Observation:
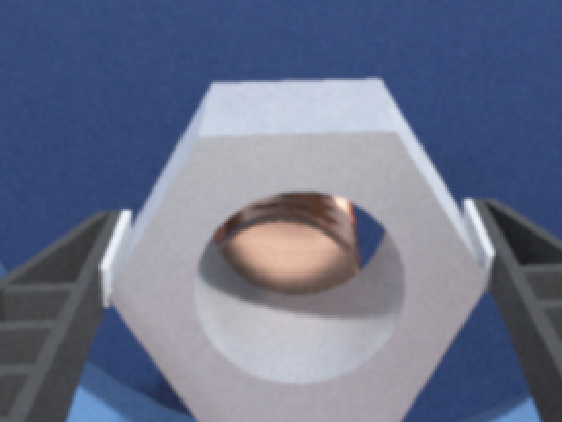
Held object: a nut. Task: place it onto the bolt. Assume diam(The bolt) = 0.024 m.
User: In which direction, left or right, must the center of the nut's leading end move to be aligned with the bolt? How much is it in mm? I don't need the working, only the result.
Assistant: left, 3 mm

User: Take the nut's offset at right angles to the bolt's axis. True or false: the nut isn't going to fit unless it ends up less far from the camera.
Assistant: False

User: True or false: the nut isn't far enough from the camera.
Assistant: True

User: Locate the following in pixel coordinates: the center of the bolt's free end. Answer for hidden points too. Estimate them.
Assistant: (280, 294)

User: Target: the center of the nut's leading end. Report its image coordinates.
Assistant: (299, 214)

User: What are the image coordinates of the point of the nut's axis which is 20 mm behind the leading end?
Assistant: (300, 287)

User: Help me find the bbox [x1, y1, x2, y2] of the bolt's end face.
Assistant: [203, 223, 357, 363]

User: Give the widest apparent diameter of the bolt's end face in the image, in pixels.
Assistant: 155 px

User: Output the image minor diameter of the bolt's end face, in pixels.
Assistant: 140 px

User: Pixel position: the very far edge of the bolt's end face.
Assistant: (280, 363)

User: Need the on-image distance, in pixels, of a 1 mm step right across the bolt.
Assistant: 7.1

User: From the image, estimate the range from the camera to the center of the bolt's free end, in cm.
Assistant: 13.7 cm

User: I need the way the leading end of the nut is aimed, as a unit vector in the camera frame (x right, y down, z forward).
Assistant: [-0.06, -0.21, 0.98]

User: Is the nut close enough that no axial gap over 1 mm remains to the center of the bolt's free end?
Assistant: yes

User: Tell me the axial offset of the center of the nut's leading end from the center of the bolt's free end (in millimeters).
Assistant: 0 mm

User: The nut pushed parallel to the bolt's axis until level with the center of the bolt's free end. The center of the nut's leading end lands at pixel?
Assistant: (299, 213)

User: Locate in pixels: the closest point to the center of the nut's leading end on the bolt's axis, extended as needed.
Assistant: (280, 294)
